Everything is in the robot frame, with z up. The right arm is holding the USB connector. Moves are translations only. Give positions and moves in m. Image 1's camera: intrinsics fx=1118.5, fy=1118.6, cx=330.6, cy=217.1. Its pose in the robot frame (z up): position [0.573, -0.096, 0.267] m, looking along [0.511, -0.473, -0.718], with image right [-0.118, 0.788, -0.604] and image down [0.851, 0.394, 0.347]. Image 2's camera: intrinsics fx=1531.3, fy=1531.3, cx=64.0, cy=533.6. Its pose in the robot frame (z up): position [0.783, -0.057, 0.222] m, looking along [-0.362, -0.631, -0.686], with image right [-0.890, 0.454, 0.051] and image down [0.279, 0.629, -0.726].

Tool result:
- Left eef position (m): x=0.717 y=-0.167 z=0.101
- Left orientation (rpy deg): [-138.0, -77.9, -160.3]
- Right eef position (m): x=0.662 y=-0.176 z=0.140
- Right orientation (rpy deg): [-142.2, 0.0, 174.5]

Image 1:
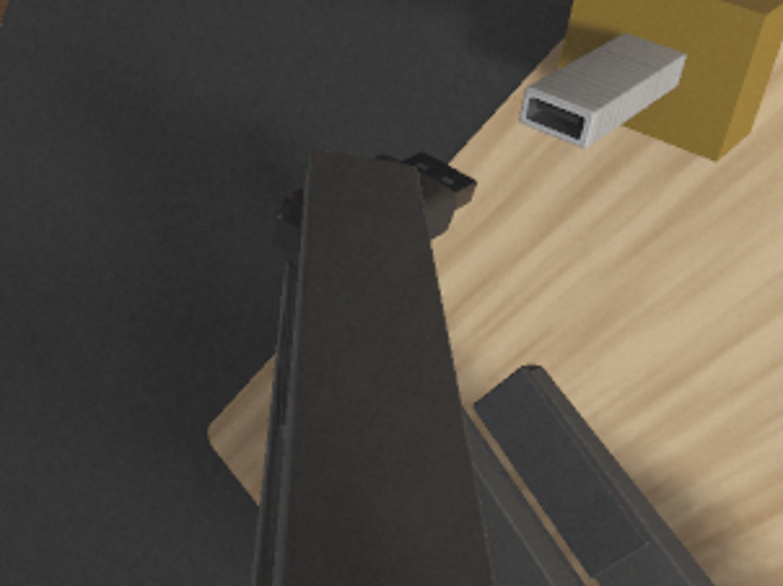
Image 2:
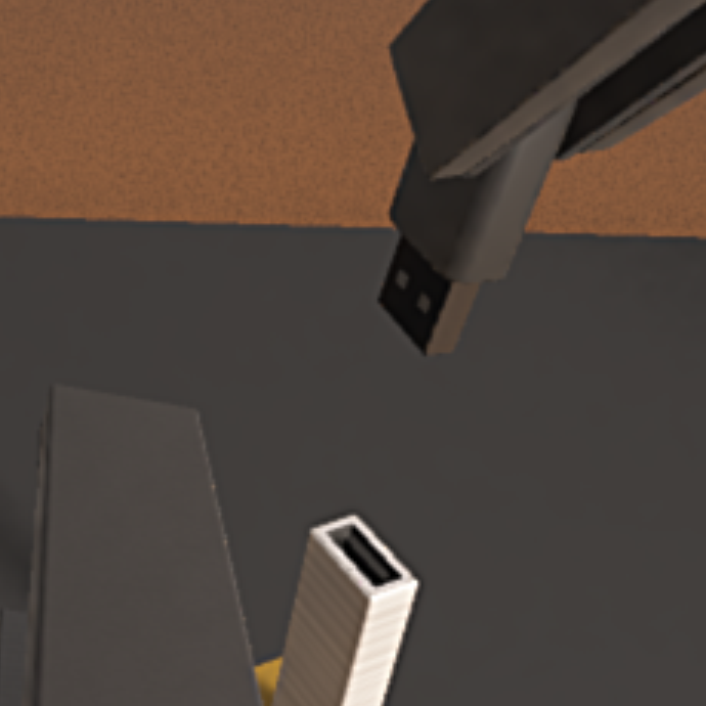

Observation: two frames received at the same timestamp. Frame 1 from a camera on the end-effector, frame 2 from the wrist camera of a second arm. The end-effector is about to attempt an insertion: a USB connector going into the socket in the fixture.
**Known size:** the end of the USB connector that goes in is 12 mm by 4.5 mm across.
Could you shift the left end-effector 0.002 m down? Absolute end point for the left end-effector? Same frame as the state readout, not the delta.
x=0.717 y=-0.167 z=0.099

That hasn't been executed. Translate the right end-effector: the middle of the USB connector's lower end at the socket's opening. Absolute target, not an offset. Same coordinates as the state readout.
x=0.662 y=-0.174 z=0.101

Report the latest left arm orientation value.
[-138.0, -77.9, -160.3]
